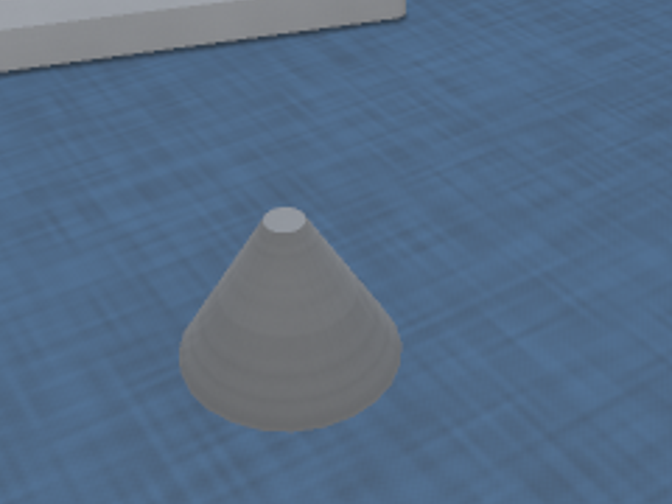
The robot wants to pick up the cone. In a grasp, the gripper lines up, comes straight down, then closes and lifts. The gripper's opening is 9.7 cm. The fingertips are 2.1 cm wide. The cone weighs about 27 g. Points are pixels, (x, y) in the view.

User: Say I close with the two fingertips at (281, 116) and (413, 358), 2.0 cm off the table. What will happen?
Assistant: It slips out as the fingers close.
